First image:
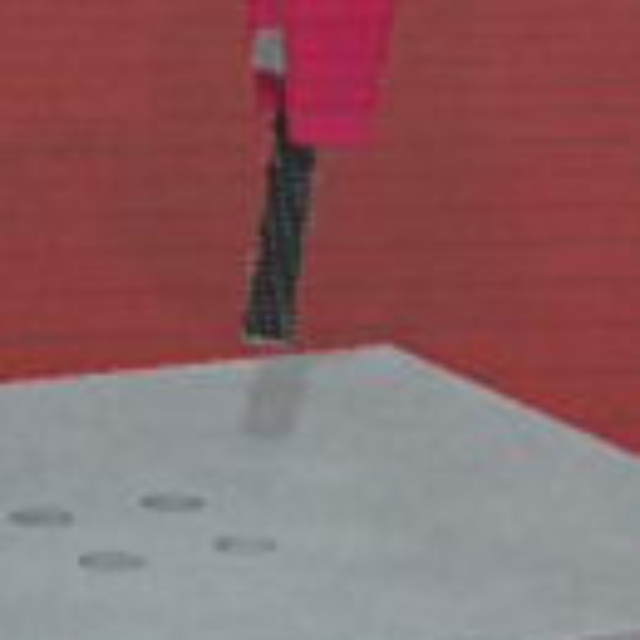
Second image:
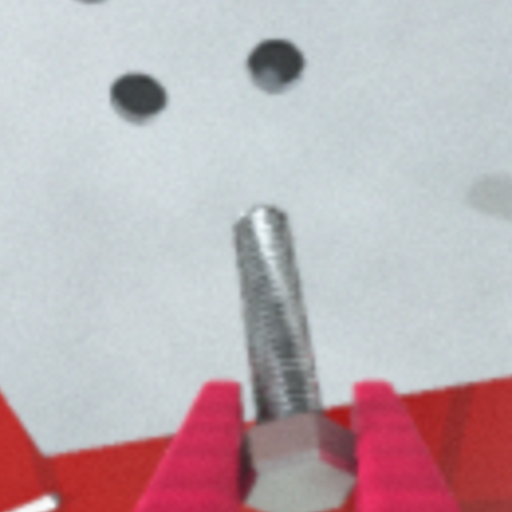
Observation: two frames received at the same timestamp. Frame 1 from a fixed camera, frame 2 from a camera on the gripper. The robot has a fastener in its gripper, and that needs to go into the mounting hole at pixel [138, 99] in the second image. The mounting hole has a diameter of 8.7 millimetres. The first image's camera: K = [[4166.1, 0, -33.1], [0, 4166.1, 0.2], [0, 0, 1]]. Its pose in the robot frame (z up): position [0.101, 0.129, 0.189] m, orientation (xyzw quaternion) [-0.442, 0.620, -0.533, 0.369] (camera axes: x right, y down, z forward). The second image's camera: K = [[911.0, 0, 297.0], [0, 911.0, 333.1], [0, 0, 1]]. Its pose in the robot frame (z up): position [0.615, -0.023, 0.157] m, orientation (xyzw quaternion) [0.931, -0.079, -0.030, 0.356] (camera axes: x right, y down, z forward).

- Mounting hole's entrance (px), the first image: (246, 545)
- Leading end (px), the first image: (266, 342)
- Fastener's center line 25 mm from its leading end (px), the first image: (292, 157)
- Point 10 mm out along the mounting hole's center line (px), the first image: (247, 470)
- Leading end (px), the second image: (261, 223)
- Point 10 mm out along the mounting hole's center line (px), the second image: (129, 133)
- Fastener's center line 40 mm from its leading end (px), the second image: (299, 478)
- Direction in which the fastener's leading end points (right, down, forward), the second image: [-0.13, -0.77, 0.63]
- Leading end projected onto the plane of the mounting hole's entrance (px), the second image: (265, 140)
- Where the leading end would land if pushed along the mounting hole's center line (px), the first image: (262, 503)
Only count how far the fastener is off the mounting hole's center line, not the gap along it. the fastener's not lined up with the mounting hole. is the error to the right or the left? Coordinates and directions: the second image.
to the right
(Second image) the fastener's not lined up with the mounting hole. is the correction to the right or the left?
to the left
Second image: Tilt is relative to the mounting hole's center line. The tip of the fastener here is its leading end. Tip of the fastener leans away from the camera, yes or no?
No
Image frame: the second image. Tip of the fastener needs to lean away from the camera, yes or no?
Yes
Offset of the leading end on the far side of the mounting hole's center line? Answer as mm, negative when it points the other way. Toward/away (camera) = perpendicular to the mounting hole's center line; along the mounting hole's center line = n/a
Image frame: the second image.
2.9
